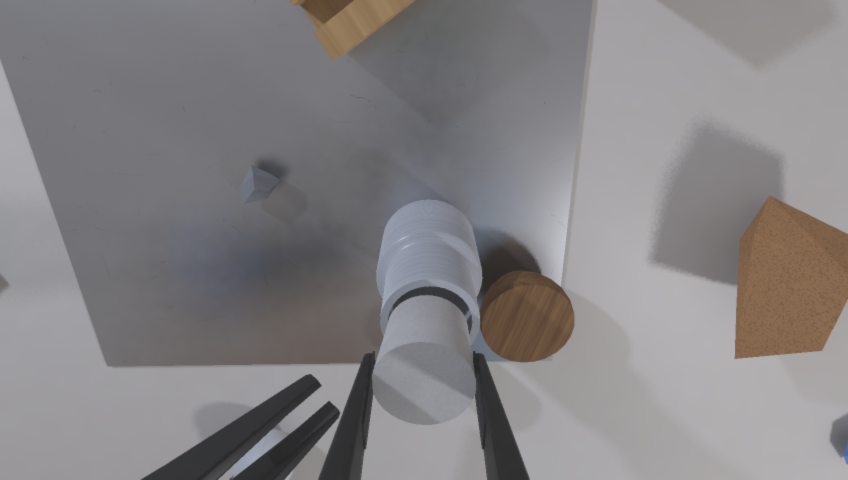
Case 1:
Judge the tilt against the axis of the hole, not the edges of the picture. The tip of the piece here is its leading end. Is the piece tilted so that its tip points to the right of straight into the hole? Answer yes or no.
yes
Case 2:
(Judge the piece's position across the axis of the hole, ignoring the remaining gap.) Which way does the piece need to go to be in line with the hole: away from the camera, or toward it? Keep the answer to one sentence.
It needs to go toward the camera.
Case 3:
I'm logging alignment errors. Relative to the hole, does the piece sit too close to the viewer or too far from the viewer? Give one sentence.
It sits too far from the viewer.
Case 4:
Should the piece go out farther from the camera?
No
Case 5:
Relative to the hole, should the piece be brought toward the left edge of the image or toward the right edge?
It should be brought toward the right edge.
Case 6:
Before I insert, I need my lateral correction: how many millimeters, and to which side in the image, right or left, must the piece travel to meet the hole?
1 mm, right
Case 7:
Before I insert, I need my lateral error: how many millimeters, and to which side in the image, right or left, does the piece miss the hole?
1 mm, left
